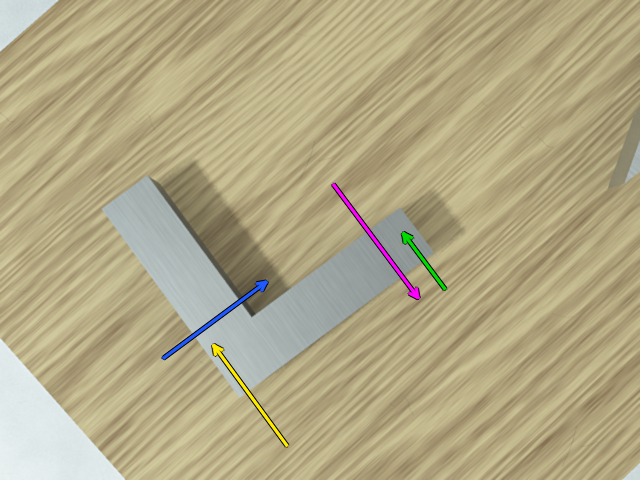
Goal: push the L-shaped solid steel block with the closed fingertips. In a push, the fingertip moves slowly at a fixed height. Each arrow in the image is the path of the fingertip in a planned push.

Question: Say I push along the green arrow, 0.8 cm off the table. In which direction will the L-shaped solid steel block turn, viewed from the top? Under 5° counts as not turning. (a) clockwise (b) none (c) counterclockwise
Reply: c
